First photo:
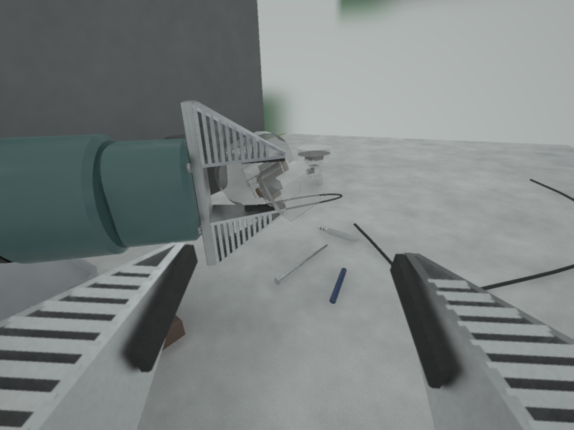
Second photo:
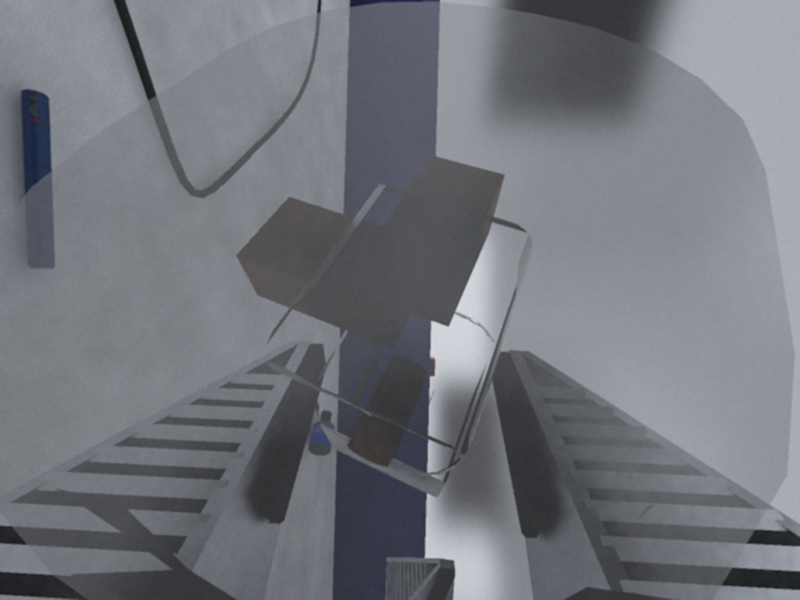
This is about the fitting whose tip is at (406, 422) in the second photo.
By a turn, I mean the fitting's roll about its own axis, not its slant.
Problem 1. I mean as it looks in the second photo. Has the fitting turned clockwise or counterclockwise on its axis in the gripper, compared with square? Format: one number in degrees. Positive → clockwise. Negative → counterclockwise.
+21
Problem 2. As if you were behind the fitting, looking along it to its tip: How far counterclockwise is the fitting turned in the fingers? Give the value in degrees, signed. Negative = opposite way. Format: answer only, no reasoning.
-21
